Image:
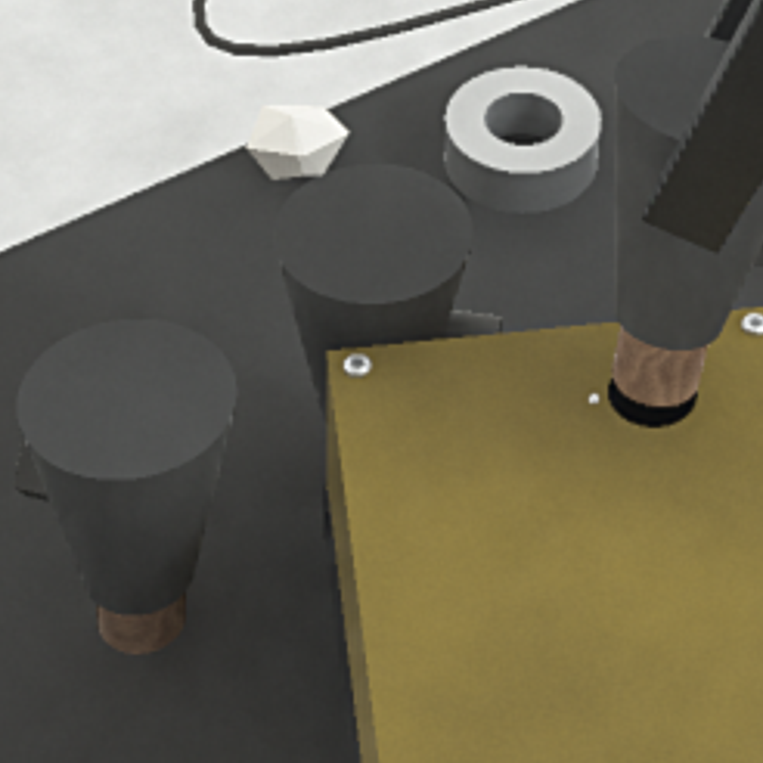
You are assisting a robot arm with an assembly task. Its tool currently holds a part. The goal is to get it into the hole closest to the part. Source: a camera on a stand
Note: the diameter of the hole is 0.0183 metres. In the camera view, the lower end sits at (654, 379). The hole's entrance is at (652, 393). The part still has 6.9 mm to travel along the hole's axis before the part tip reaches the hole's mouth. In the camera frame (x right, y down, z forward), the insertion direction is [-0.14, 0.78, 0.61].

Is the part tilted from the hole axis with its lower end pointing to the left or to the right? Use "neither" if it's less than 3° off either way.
left
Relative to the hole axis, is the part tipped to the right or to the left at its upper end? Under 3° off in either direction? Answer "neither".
right
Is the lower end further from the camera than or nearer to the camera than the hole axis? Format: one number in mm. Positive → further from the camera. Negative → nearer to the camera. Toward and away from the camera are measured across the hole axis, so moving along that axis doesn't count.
-2.4
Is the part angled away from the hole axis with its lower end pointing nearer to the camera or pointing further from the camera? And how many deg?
nearer, 11.0°
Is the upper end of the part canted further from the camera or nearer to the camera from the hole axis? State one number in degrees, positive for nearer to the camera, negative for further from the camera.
-11.0
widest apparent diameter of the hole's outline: 90 px
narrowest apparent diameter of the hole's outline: 68 px
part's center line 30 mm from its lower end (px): (681, 258)
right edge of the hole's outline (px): (697, 397)
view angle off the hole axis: 41.6°
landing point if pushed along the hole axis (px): (652, 402)
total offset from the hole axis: 2.4 mm
